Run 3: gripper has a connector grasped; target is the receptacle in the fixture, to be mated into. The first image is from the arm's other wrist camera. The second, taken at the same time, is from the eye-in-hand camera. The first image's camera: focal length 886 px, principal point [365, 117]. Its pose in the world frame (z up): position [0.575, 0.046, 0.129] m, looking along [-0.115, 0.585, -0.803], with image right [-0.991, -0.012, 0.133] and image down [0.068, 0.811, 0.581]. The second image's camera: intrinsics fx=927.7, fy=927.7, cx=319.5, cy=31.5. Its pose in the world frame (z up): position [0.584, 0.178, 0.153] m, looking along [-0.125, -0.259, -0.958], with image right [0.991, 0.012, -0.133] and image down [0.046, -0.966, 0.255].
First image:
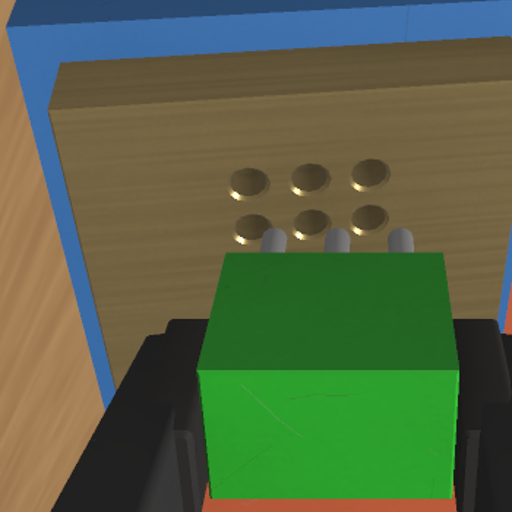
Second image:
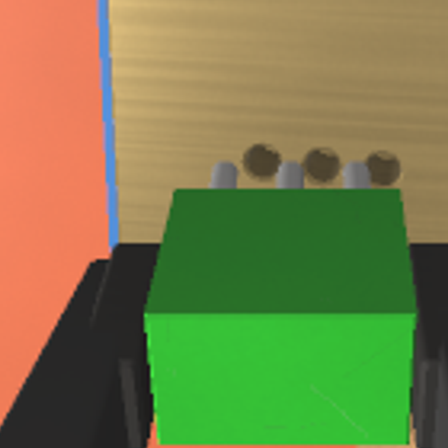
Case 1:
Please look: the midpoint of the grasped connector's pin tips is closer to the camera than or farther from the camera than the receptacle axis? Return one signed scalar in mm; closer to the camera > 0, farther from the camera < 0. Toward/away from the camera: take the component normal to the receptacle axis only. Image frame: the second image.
2.3
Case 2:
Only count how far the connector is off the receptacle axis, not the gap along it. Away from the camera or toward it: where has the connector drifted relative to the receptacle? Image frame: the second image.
Toward it
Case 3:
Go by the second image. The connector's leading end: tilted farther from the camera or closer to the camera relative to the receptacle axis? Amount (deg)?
8 degrees closer
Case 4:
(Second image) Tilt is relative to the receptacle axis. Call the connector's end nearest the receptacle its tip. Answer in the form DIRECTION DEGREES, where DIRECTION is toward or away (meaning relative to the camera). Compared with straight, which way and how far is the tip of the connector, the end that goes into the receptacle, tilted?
toward 8
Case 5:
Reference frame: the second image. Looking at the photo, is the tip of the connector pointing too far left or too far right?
It's pointing too far left.
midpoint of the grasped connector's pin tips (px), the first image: [337, 264]
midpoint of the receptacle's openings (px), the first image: [310, 203]
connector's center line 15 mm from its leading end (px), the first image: [334, 340]
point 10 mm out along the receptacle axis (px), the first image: [316, 255]
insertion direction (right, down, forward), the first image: [-0.13, -0.58, 0.80]
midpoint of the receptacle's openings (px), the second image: [322, 194]
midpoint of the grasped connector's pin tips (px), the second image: [291, 198]
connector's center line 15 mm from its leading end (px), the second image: [287, 279]
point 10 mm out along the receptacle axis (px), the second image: [311, 228]
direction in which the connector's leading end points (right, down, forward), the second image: [0.00, -0.43, 0.90]
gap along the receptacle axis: 8.7 mm
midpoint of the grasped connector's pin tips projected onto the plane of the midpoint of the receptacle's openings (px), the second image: [301, 171]
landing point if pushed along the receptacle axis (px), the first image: [331, 219]
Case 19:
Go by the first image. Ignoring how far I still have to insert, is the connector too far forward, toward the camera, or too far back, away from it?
It's too far back.
